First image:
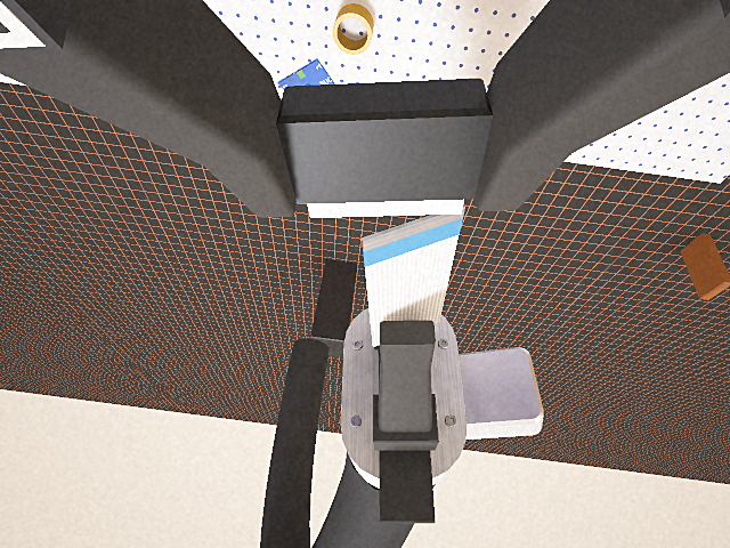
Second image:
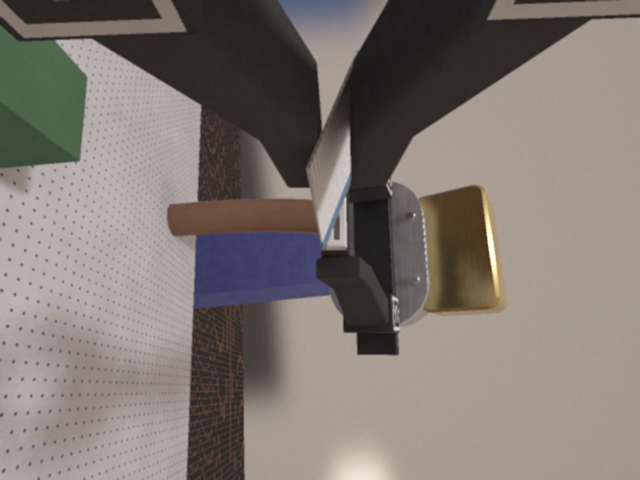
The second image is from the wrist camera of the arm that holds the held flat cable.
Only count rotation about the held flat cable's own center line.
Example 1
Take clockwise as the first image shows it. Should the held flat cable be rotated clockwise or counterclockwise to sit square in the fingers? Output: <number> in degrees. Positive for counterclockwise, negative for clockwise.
-21
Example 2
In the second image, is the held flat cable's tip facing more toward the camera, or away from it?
Away
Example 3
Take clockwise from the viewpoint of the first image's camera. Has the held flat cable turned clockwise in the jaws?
No
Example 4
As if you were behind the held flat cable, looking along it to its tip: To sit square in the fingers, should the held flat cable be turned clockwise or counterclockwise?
Counterclockwise
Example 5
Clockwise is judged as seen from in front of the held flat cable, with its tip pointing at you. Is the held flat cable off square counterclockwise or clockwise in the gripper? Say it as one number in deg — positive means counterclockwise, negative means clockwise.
21
